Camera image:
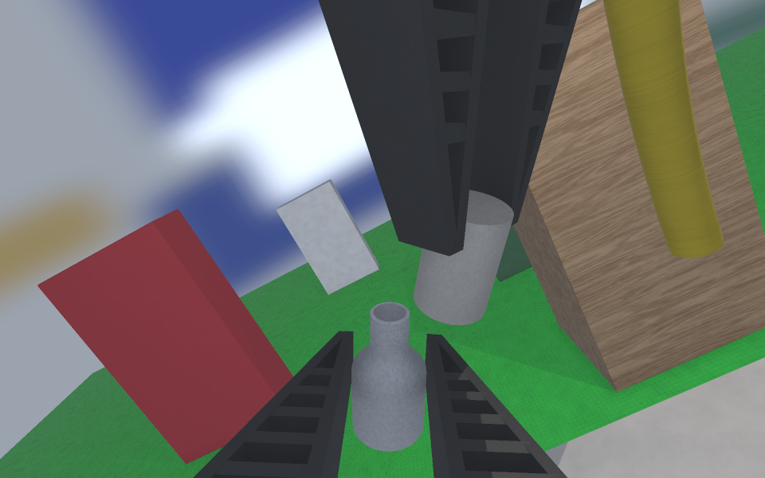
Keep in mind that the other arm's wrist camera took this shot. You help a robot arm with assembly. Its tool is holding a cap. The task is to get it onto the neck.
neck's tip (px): [389, 312]
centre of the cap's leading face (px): [449, 301]
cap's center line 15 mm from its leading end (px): [461, 252]
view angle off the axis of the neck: 57 deg
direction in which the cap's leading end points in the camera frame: [-0.12, 0.87, 0.49]
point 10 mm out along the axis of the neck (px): [390, 282]
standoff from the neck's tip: 12.6 mm
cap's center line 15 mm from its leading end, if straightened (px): [453, 248]
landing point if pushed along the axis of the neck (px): [445, 342]
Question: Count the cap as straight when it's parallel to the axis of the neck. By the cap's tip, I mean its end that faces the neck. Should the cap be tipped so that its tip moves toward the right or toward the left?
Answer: Its tip should move toward the right.
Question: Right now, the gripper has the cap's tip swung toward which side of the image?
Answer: Left
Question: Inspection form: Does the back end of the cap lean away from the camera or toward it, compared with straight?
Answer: The back end leans 6° toward the camera.
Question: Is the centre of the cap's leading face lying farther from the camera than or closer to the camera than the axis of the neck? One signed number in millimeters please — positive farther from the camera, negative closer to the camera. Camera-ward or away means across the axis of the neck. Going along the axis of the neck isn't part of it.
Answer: -12.9
